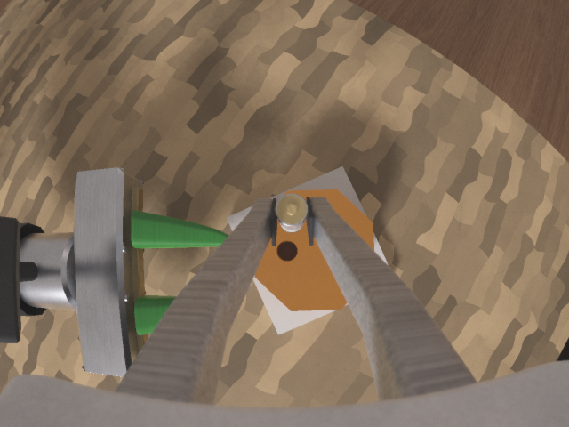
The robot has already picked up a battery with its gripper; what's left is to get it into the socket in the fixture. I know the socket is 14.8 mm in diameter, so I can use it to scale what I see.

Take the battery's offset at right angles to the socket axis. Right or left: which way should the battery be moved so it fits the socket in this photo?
left
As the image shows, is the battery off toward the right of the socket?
Yes
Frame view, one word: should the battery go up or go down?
down
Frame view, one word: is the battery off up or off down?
up
